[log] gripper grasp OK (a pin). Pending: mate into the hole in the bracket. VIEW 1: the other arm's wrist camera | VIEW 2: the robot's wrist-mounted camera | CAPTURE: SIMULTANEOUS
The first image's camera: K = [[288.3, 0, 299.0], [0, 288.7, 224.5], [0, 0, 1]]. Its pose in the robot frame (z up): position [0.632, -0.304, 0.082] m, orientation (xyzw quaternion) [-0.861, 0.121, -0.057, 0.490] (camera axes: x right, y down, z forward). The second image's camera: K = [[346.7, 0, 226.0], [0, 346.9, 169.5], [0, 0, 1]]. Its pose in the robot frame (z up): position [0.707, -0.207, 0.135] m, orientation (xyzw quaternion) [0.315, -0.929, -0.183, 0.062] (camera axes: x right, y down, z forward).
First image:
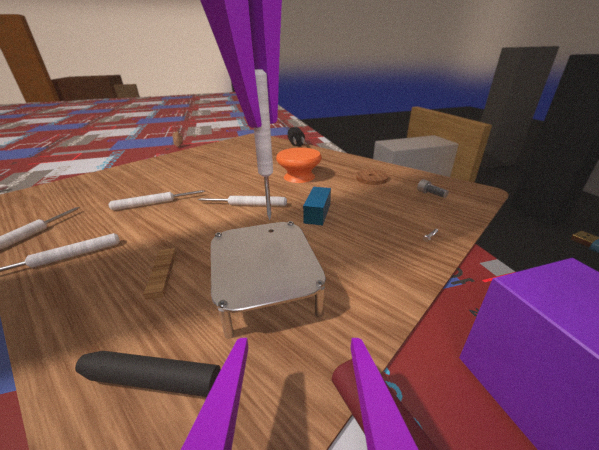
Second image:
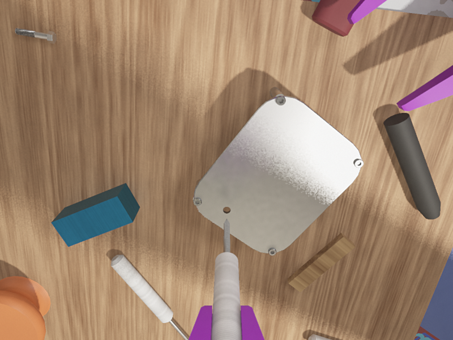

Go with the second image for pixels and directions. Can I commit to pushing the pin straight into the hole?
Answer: Yes. It's lined up and straight, so push it straight in.
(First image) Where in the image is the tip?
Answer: [269, 219]
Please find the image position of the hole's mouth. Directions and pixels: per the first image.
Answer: [271, 230]
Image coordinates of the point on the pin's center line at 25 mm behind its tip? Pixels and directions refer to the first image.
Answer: [266, 184]
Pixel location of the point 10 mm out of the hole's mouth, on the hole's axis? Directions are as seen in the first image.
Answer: [269, 217]
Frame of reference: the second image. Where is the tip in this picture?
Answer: [226, 219]
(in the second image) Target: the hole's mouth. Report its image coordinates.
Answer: [226, 210]
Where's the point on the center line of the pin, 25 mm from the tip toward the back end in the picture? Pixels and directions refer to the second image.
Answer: [226, 249]
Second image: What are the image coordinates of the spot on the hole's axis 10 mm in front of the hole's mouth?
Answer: [226, 220]
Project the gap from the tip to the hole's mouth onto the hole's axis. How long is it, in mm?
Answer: 8.4 mm
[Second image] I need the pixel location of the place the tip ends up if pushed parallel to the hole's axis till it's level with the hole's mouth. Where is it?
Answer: [226, 210]
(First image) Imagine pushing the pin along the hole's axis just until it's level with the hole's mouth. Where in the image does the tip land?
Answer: [270, 230]
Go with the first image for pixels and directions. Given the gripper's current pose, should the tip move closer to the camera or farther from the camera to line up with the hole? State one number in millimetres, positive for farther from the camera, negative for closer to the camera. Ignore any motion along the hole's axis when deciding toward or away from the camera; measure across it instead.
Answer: -0.2
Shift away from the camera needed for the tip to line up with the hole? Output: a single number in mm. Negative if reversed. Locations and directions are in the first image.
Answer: -0.2
